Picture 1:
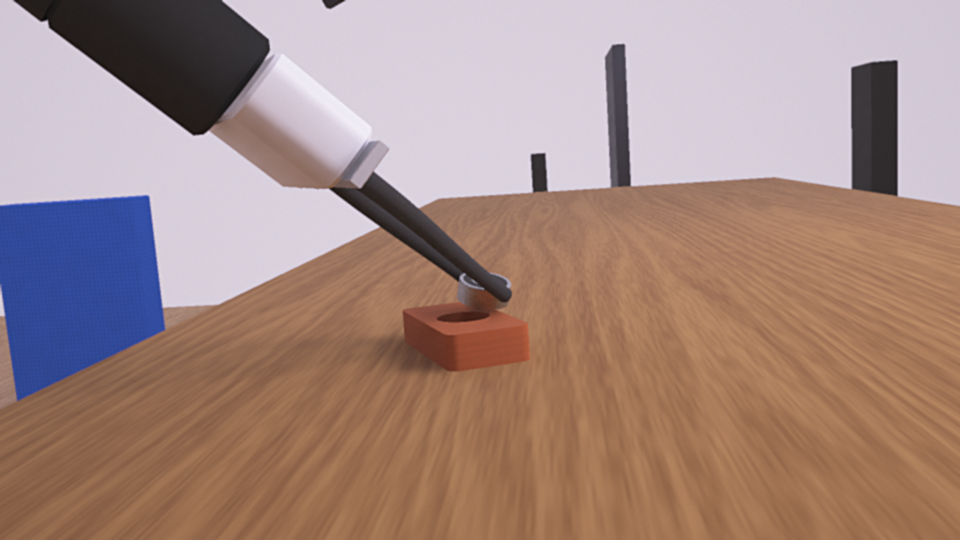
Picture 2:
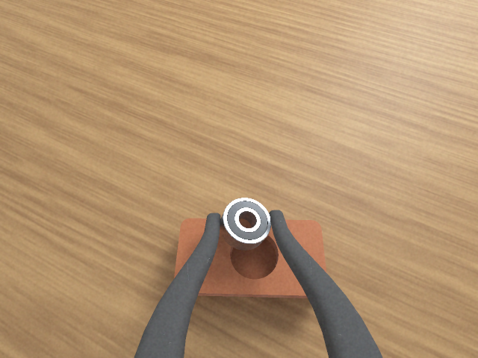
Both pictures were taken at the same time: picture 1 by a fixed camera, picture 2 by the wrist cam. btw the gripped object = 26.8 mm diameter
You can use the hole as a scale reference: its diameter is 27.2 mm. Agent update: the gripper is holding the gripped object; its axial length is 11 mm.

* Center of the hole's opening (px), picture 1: (463, 316)
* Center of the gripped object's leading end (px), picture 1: (482, 299)
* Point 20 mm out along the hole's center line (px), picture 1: (460, 277)
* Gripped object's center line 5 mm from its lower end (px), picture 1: (484, 290)
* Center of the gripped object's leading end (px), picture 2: (242, 227)
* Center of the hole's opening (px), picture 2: (254, 253)
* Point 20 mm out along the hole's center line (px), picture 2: (255, 245)
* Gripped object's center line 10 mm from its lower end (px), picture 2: (247, 220)
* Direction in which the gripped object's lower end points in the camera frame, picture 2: [-0.24, 0.53, 0.81]
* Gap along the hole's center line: 6.3 mm
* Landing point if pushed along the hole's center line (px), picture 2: (242, 230)
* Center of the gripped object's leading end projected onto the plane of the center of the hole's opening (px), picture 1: (483, 311)
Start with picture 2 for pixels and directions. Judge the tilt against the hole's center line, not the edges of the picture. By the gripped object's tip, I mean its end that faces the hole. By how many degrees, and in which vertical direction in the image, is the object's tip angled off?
6° down
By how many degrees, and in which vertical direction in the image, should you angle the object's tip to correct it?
6° up
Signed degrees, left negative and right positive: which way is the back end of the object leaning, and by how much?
+15°
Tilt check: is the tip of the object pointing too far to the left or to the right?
left
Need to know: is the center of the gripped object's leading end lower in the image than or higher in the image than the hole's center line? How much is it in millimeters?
Higher, 13.5 mm
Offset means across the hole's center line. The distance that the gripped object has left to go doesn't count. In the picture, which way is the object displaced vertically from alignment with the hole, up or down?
Up
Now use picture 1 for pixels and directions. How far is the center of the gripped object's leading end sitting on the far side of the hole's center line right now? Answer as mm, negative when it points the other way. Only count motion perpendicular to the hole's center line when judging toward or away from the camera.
10.6
